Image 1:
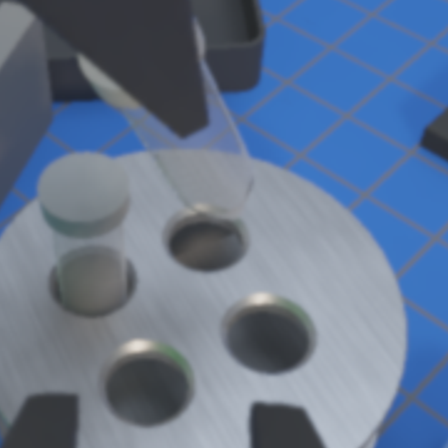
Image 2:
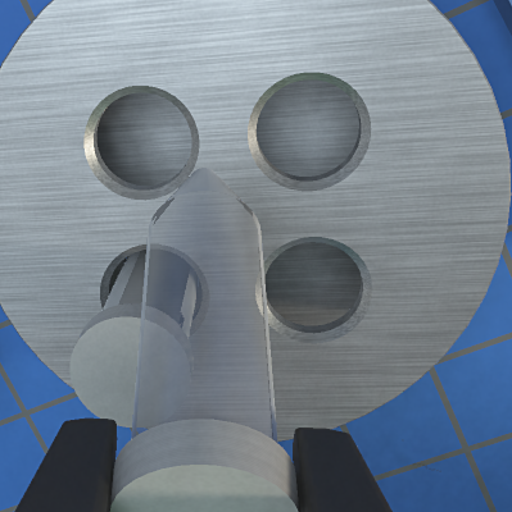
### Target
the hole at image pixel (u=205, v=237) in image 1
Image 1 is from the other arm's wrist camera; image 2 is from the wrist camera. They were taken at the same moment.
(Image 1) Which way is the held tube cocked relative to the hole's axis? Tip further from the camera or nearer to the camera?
Further
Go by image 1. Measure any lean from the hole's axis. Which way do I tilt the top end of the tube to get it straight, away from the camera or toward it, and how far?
Away from the camera, 13 degrees
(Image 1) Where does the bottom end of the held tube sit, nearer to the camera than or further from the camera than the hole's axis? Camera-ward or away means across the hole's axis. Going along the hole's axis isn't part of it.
Nearer
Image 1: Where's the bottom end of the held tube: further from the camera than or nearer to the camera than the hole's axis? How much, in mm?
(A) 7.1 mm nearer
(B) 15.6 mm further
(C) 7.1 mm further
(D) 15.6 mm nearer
D
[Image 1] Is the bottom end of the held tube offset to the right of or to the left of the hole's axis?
Right
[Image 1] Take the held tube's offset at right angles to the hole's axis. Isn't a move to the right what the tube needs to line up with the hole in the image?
No
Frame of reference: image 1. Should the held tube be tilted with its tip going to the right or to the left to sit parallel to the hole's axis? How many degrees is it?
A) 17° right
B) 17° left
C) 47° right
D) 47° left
B
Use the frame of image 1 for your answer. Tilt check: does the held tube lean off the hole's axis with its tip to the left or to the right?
Right
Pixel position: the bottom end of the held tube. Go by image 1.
(233, 211)
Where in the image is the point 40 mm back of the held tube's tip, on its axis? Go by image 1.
(192, 139)
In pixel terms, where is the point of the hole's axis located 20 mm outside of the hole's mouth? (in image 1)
(208, 197)
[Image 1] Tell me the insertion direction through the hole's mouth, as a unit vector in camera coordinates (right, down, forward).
[0.09, 0.63, 0.78]
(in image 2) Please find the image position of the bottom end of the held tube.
(204, 178)
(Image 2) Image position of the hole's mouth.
(141, 143)
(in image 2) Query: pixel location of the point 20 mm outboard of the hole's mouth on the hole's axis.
(129, 161)
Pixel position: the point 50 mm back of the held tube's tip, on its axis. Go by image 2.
(203, 353)
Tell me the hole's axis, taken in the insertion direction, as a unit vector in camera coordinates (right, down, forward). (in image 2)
[0.17, -0.31, 0.94]
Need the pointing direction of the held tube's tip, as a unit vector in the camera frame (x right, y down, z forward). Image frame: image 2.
[0.09, -0.63, 0.77]
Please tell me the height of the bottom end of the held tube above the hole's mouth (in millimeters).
33.2 mm
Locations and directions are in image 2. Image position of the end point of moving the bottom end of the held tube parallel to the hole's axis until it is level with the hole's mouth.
(212, 146)
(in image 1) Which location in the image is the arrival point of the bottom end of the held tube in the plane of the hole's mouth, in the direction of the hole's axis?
(226, 279)
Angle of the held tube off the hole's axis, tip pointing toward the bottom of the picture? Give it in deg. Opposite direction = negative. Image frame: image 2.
-21
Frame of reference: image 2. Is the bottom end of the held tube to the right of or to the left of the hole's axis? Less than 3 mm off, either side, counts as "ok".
Right
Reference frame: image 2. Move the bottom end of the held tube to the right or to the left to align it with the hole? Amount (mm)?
Left, 17.3 mm
